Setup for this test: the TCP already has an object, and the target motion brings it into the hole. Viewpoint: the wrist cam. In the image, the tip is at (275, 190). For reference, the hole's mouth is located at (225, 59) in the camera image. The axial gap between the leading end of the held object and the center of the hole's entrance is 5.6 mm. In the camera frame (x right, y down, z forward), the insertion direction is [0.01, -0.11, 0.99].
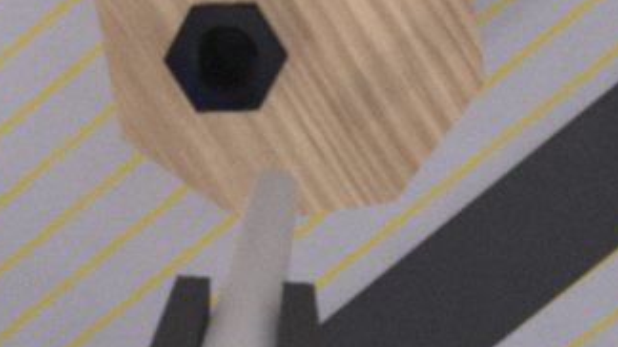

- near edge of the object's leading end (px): (281, 167)
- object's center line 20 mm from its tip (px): (264, 240)
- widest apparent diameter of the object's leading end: 48 px
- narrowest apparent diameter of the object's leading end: 47 px
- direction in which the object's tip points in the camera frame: [0.04, -0.08, 1.00]
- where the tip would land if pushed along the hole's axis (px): (276, 178)
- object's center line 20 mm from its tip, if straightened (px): (267, 245)
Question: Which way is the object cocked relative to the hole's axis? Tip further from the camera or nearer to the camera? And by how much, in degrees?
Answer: further, 1°
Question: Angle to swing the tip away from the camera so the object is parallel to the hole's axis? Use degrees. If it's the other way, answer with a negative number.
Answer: -1
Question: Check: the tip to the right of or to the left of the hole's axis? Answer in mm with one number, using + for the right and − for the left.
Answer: 13.4
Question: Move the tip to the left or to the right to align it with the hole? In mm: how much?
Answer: left, 13.4 mm
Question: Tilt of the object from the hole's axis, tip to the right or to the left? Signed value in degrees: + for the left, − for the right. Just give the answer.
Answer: -2
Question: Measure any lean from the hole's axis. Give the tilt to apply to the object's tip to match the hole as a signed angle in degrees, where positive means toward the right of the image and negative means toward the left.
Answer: -2°
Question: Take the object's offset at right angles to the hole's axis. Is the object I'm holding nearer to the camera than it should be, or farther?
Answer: It's farther than it should be.
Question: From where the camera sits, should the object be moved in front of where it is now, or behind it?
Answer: in front
